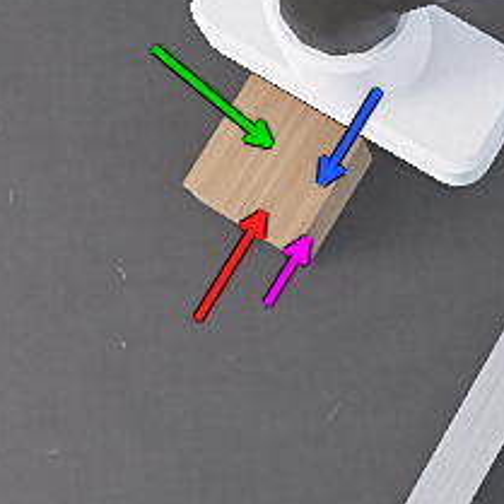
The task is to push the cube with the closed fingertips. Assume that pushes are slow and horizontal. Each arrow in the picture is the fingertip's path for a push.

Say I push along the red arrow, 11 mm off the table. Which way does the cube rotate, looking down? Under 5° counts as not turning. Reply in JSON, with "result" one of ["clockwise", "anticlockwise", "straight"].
{"result": "straight"}
